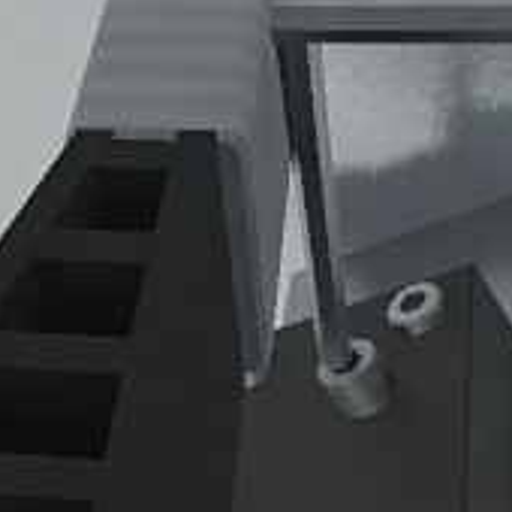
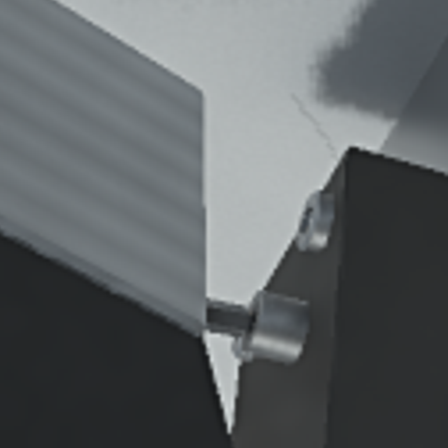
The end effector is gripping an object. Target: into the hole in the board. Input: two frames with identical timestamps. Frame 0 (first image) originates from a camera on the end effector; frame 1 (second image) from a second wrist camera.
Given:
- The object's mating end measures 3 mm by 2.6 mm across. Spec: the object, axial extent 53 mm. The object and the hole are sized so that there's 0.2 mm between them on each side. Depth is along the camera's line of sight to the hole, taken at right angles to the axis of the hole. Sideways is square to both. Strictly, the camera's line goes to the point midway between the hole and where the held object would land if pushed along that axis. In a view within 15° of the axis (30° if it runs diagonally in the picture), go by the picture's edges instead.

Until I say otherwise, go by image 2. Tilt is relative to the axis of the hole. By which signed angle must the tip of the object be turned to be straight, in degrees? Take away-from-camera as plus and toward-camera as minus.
-34.3°
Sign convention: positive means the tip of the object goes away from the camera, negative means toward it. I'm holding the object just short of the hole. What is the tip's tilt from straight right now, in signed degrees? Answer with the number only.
34.3
